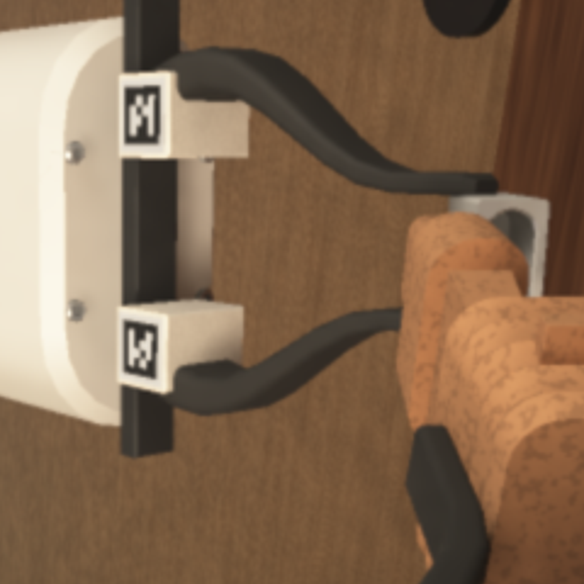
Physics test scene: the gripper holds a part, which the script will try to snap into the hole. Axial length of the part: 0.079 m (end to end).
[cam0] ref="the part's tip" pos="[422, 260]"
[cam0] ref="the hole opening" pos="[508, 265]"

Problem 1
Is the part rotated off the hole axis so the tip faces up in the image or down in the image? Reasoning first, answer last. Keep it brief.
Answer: Tip at [422, 260]
50 mm back along its center line: [505, 421]
If it were straight, that would be at [497, 299]
The difference has a component of 125.5 px down in the image
At about 8.53 px/mm, that's 125.5 / 8.53 = 14.7 mm
Its rear end leans asin(14.7 / 50) = 17° that way, so its tip points up in the image
=> Up
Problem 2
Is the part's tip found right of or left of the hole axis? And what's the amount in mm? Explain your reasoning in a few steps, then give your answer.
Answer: Tip at [422, 260], hole at [508, 265]
Gap along the axis ≈ 13.0 mm
Pushed straight in, it lands at [408, 253]
Its miss has a component of 101.1 px left
Scale that way ≈ 6.32 px/mm
Offset = 101.1 / 6.32 = 16.0 mm
=> Left, 16.0 mm
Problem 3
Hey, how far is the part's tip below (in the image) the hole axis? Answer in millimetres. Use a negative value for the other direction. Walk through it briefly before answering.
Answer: Tip at [422, 260], hole at [508, 265]
Gap along the axis ≈ 13.0 mm
Pushed straight in, it lands at [408, 253]
Its miss has a component of 11.0 px up in the image
Scale that way ≈ 6.29 px/mm
Offset = 11.0 / 6.29 = 1.7 mm
=> -1.7
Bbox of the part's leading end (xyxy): [401, 216, 444, 304]
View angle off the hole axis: 14 degrees
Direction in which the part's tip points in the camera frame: [0.02, -0.52, 0.85]
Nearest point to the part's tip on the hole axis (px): [529, 273]
